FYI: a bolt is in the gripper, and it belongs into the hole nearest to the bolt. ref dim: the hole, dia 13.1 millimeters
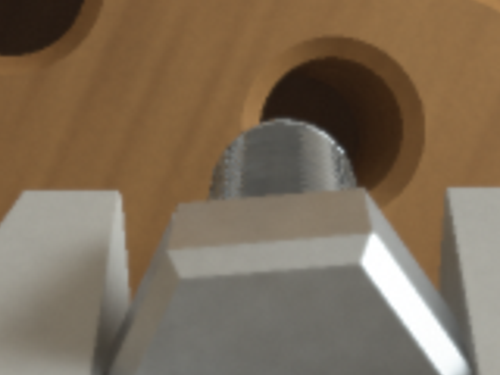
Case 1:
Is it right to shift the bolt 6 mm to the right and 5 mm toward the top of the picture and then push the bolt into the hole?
Not yet. Swing the bolt's tail end 6° to the right and 15° toward the top of the picture, pivoting on its tip. Then make that move, and guide it straight in.
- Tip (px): (283, 187)
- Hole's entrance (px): (334, 128)
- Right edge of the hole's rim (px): (406, 129)
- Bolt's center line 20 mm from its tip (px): (283, 259)
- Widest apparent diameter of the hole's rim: 147 px
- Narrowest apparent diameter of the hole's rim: 144 px
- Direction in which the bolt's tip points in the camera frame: [0.00, -0.18, 0.98]
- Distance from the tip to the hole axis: 8 mm
